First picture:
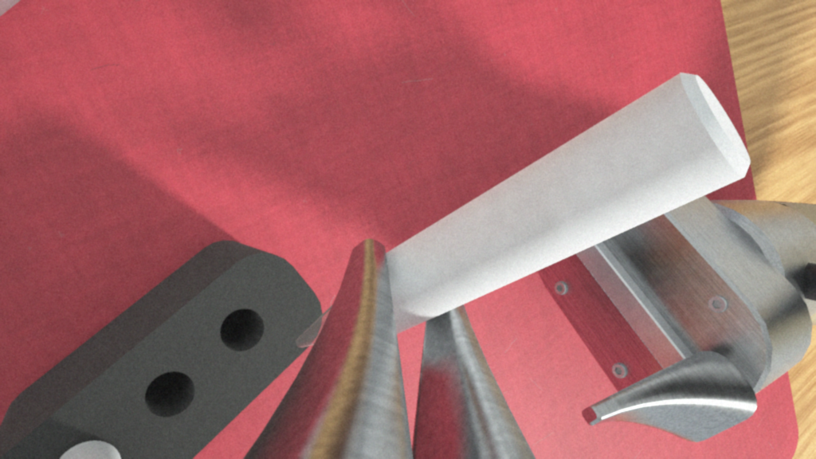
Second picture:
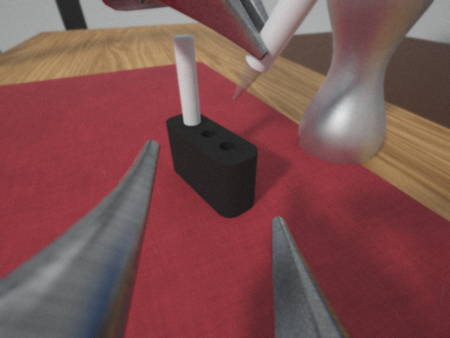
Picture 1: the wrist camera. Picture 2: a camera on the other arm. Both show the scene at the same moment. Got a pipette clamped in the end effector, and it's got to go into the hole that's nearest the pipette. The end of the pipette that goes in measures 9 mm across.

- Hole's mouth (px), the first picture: (242, 329)
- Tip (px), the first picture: (299, 342)
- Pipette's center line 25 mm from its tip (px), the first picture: (385, 297)
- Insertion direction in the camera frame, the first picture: [-0.51, -0.06, 0.86]
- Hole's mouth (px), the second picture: (227, 145)
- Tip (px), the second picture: (234, 99)
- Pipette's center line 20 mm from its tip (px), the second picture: (254, 67)
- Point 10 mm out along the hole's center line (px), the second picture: (227, 131)
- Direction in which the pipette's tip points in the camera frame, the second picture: [-0.44, 0.52, 0.73]
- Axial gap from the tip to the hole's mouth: 30.2 mm
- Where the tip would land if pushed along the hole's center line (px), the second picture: (234, 148)
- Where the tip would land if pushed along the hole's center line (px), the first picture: (257, 311)
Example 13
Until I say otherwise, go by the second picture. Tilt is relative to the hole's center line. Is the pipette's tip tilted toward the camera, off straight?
No.
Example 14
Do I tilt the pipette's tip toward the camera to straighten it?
Yes.
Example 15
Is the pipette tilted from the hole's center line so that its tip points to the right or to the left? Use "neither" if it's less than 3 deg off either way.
Left
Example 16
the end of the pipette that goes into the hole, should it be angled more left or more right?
right
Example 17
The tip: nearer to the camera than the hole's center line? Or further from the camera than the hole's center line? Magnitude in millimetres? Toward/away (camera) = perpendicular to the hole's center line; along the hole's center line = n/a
Nearer, 3.5 mm
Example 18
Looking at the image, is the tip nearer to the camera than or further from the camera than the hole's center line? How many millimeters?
Nearer, 3.5 mm
